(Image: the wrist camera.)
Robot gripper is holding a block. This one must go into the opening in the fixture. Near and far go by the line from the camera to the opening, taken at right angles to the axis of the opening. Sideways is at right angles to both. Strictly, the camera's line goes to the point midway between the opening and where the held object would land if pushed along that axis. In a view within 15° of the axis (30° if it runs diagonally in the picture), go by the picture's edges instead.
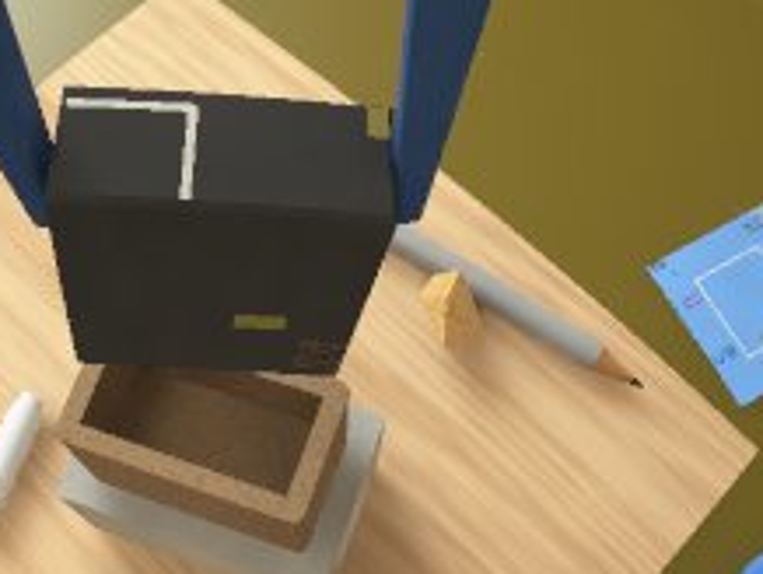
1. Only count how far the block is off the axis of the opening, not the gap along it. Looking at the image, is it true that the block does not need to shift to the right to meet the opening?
Yes
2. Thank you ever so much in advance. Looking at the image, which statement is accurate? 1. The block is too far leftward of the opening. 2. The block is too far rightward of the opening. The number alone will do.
2
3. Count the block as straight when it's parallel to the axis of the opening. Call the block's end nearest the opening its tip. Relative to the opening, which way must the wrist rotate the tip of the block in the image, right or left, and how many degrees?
Right, 9 degrees
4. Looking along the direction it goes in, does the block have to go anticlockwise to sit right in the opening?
No
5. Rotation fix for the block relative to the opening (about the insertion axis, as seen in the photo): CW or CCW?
CW
